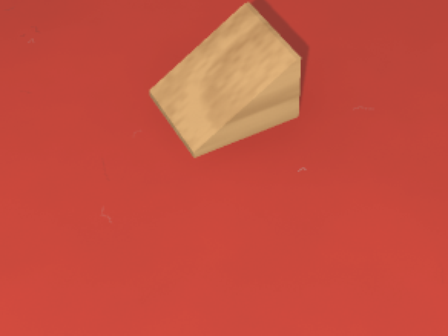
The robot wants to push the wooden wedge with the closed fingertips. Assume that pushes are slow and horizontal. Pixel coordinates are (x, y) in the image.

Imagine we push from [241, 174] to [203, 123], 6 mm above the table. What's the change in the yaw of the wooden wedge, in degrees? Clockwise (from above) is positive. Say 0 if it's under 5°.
23
